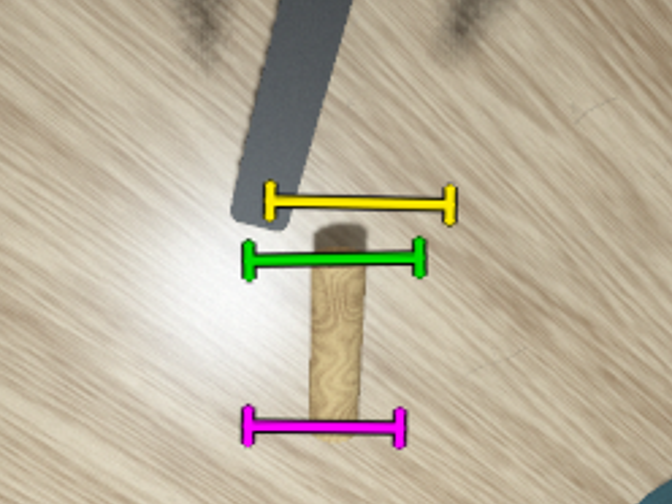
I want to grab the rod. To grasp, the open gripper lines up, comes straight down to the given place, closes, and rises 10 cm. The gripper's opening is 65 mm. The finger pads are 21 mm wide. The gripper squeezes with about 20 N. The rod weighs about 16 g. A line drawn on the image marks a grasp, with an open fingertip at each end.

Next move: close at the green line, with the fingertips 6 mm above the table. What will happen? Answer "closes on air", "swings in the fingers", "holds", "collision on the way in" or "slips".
holds
